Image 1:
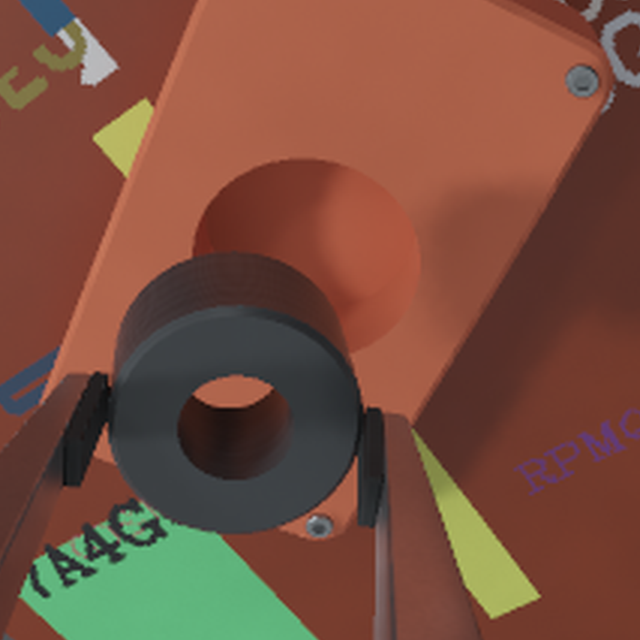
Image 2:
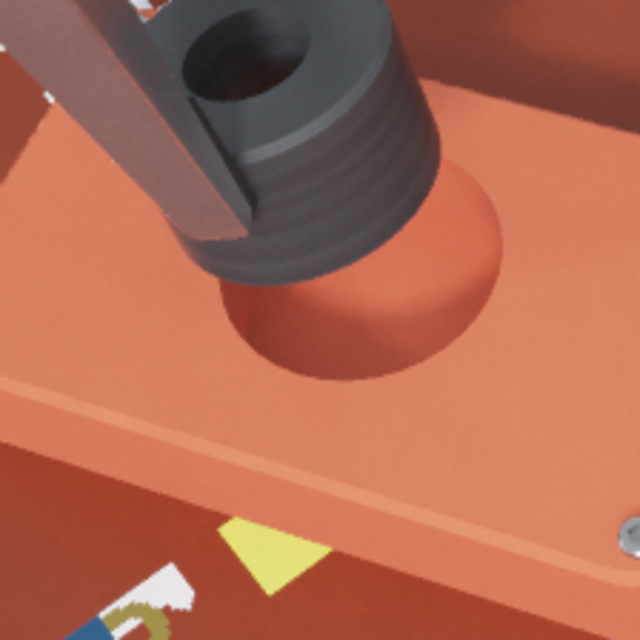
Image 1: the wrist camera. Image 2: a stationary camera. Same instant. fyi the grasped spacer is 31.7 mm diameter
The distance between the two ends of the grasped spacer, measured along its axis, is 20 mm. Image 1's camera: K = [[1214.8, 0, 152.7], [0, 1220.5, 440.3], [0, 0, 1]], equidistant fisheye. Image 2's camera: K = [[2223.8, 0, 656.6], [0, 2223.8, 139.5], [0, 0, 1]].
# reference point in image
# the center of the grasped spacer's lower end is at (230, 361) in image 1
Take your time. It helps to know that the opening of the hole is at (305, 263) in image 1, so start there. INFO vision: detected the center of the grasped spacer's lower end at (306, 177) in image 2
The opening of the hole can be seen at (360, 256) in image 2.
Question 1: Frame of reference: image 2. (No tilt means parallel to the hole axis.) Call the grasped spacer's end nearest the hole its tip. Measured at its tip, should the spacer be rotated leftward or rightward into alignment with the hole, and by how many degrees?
Leftward, 5°
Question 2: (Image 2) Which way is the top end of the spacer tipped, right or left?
It's tipped left.
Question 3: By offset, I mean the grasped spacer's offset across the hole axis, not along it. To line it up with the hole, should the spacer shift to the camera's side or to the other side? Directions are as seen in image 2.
the other side
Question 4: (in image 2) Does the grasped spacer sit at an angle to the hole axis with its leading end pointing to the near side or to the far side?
near side
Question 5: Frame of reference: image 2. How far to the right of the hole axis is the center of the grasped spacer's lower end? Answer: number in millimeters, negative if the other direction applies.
-3.2
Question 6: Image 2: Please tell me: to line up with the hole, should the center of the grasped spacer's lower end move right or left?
right
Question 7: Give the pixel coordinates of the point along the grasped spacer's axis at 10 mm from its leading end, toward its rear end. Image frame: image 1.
(233, 394)
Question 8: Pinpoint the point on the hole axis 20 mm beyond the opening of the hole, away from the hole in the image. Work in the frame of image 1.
(298, 331)
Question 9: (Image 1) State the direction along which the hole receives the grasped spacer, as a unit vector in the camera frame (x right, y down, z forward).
[0.16, -0.60, 0.79]
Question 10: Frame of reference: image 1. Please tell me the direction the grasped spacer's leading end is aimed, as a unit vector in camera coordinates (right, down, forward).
[0.02, -0.48, 0.88]
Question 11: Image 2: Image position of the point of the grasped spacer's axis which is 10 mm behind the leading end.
(276, 116)
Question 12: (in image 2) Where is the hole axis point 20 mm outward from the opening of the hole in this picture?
(331, 164)
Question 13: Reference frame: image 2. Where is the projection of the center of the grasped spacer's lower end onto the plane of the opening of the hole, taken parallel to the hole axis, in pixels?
(353, 316)
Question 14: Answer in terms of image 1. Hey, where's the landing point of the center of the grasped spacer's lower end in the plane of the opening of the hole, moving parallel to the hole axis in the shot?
(250, 257)
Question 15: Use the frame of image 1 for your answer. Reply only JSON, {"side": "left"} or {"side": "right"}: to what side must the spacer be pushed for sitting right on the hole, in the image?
{"side": "right"}
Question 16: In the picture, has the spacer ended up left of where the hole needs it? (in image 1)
Yes
